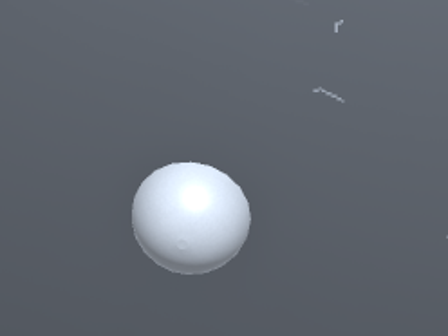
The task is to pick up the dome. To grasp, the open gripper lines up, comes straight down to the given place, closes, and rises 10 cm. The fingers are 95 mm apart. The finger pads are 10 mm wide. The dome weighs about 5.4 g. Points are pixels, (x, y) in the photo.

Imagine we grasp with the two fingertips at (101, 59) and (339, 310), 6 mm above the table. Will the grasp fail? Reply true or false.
true
